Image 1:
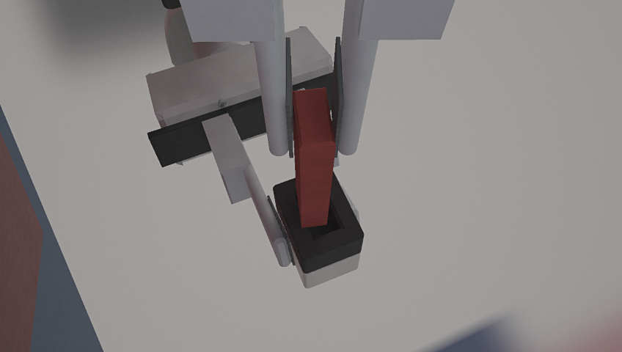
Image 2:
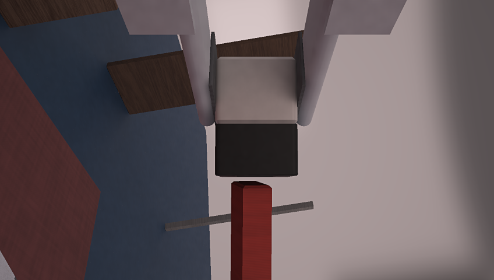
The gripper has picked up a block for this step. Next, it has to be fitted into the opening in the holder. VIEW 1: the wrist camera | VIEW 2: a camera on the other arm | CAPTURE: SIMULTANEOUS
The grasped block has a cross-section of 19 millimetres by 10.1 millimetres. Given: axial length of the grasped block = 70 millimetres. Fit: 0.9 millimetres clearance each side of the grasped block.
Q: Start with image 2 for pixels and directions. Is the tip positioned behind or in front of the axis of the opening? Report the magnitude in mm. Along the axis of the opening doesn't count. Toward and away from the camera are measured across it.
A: In front, 2.2 mm
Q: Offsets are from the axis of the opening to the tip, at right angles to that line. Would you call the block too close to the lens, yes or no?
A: Yes
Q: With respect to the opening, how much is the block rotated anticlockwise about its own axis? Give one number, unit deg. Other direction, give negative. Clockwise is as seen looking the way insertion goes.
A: -14
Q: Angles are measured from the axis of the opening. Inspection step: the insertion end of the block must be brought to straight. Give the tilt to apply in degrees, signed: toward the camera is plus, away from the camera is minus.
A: -5°
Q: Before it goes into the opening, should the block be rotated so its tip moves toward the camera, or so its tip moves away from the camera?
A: It should be rotated so its tip moves away from the camera.
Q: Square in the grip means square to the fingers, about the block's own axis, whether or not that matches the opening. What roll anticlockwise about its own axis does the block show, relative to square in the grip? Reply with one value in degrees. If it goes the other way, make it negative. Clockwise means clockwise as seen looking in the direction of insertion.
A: 7
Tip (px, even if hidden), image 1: (310, 204)
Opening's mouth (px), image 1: (317, 210)
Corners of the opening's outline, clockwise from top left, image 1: (294, 194), (320, 184), (340, 227), (313, 237)
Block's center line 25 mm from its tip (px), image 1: (311, 180)
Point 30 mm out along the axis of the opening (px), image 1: (316, 174)
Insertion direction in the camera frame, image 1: [0.02, 0.49, 0.87]
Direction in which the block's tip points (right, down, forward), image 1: [-0.01, 0.41, 0.91]
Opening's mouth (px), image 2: (255, 176)
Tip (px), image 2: (250, 183)
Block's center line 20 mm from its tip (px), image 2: (250, 239)
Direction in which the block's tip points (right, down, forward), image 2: [0.01, -1.00, 0.01]
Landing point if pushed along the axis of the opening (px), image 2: (250, 176)
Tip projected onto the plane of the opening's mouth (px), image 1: (311, 207)
